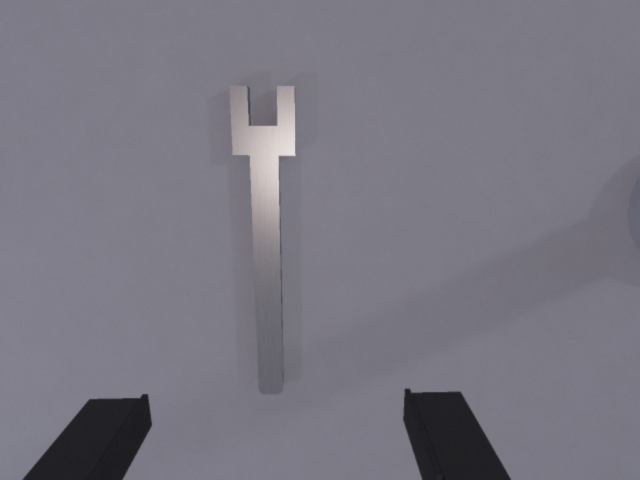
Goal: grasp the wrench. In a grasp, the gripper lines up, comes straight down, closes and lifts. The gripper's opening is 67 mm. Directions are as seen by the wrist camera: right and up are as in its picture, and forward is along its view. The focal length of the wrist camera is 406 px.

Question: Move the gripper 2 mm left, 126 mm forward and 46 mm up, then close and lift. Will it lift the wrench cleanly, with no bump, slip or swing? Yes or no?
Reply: No
